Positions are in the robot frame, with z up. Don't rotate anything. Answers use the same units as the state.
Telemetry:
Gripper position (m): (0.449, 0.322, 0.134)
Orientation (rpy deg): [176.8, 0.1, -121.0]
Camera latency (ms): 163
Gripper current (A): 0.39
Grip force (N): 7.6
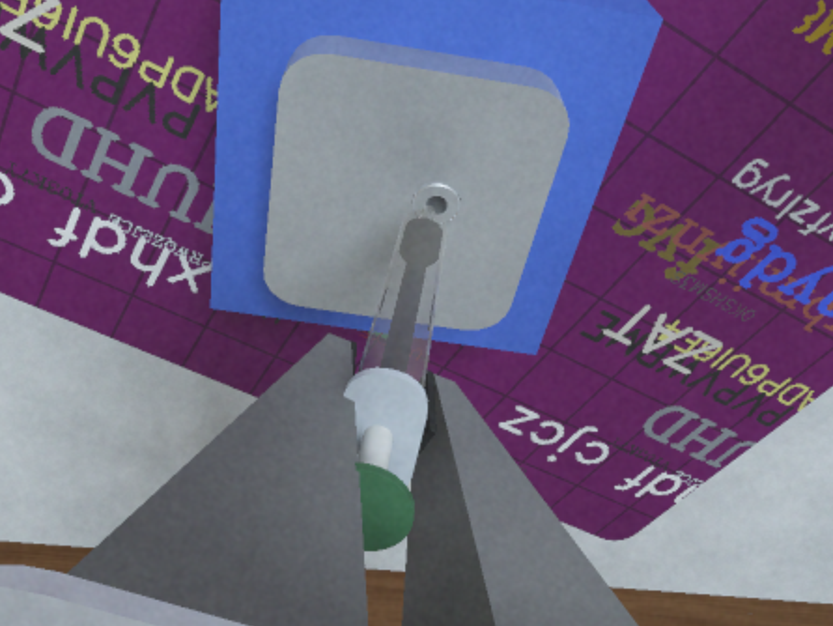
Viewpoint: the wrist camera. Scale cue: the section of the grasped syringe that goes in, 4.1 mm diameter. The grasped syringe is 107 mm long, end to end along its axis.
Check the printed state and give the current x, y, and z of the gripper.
(0.449, 0.322, 0.134)
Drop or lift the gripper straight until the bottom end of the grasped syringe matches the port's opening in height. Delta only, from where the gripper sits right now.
(0.000, 0.000, -0.005)
